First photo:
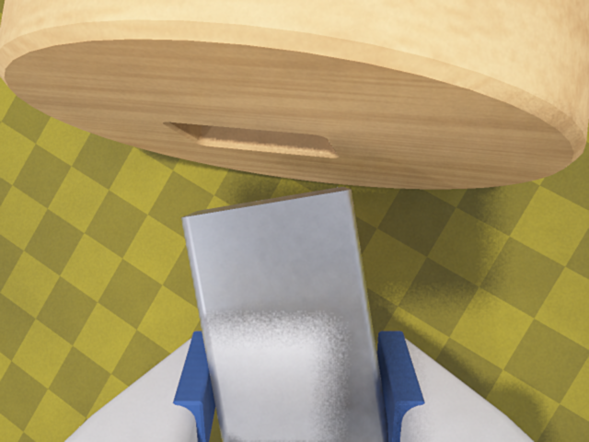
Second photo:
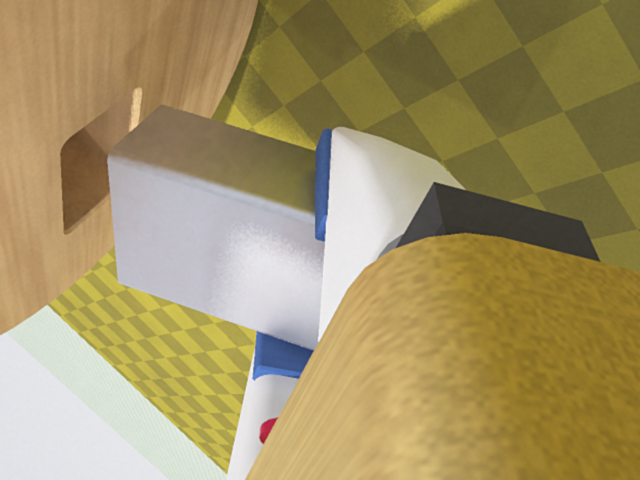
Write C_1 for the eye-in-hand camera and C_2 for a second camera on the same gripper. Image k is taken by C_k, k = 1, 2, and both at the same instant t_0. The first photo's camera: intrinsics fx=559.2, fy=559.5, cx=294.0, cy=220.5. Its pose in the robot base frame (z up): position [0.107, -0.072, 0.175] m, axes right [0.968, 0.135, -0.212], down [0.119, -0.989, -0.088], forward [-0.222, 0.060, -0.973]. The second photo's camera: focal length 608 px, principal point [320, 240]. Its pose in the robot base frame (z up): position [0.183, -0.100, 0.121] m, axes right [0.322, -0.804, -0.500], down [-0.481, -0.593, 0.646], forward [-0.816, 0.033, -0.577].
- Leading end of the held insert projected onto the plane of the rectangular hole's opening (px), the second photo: [90, 158]
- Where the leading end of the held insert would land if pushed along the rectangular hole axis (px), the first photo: [276, 139]
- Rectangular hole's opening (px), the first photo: [254, 141]
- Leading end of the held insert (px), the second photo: [141, 196]
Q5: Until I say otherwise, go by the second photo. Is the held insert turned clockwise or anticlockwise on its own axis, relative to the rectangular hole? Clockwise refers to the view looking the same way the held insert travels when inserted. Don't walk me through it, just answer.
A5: Clockwise
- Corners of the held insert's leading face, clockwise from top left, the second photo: [106, 152], [165, 100], [166, 228], [118, 287]
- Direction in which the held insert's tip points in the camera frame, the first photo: [-0.16, -0.98, -0.09]
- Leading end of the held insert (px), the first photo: [268, 201]
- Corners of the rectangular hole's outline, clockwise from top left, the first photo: [162, 122], [321, 136], [337, 157], [201, 144]
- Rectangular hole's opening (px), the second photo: [101, 165]
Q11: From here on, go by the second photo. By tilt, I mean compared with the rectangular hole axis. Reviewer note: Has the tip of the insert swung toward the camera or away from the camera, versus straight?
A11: The tip has swung 8° away from the camera.
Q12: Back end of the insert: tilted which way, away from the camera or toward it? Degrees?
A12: Toward the camera, 8°
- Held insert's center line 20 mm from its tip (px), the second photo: [232, 226]
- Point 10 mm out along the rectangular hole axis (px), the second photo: [138, 193]
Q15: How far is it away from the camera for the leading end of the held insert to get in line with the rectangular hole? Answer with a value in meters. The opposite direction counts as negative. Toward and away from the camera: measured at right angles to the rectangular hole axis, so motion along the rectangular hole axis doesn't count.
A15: +0.0068
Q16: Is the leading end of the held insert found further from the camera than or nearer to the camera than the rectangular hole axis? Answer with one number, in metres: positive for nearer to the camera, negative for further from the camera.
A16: +0.0068
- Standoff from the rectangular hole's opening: 0.0130 m
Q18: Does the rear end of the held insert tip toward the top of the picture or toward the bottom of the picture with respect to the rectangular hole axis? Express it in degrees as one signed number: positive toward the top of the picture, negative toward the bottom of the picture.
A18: +18
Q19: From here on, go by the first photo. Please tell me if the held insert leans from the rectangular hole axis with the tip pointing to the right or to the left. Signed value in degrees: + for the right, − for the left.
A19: -18
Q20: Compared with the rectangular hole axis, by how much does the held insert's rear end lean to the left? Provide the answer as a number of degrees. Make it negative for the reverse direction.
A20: -18
